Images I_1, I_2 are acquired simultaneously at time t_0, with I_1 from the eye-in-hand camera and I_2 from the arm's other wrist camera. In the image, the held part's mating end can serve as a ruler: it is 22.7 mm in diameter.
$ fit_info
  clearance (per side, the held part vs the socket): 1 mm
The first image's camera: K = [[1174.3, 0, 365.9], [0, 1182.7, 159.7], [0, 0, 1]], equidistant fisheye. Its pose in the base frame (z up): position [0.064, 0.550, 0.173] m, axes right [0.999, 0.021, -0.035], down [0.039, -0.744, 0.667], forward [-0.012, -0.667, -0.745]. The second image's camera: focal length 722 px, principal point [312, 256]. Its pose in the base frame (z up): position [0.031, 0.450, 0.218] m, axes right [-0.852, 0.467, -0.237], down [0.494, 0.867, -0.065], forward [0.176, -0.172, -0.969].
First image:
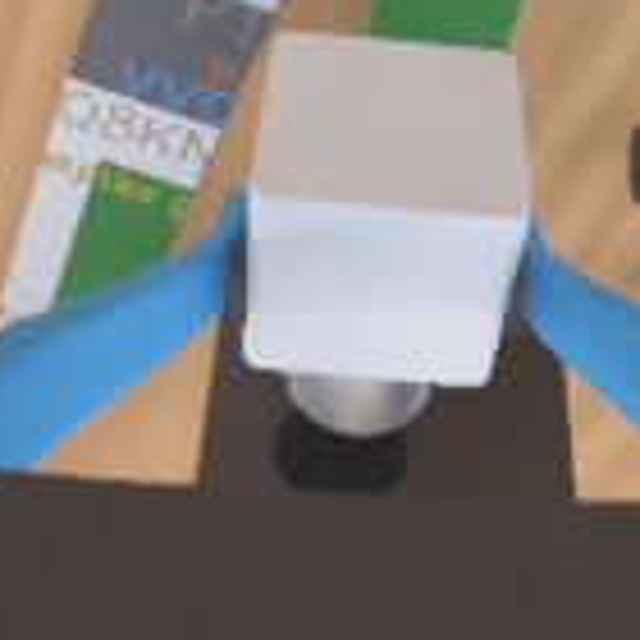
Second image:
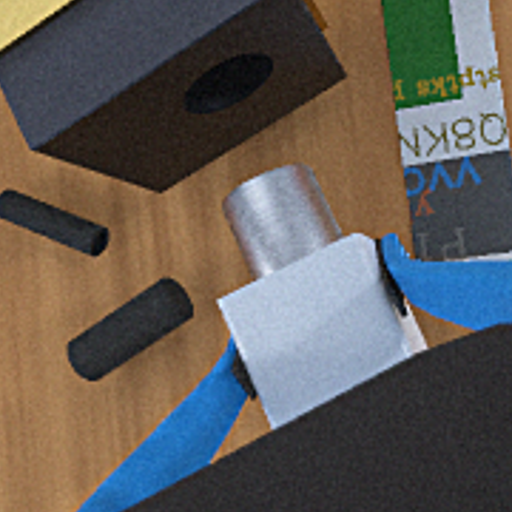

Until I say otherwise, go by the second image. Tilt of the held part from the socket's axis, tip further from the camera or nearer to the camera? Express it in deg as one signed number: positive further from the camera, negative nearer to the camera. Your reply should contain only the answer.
-2

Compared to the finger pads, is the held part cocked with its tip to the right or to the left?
right

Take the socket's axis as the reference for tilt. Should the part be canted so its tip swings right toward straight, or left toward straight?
Left

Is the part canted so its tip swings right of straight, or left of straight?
Right

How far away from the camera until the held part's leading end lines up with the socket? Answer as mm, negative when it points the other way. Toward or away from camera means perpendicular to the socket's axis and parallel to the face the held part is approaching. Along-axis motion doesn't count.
5.8

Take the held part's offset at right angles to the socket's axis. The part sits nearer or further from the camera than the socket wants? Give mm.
Nearer, 5.8 mm.
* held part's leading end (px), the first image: [357, 378]
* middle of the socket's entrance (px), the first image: [341, 448]
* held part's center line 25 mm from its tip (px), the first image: [373, 268]
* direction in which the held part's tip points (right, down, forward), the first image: [-0.09, 0.75, 0.66]
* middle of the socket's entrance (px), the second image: [228, 84]
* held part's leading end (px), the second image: [265, 186]
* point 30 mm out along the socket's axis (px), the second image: [285, 188]
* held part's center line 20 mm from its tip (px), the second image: [301, 264]
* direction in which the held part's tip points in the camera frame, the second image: [-0.41, -0.90, 0.15]
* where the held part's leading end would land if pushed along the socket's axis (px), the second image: [210, 82]
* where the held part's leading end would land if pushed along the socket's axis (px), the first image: [355, 478]
